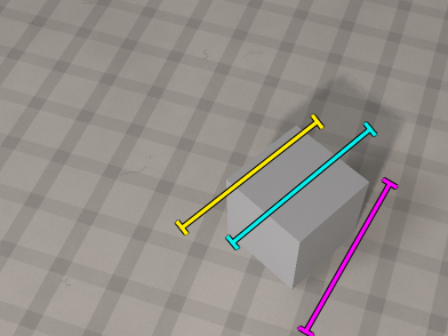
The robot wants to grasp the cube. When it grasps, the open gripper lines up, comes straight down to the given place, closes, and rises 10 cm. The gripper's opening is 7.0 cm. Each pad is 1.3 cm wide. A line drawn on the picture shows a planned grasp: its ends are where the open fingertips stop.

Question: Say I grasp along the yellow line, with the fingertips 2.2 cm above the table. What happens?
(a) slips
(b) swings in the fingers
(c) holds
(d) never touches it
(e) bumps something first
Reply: c
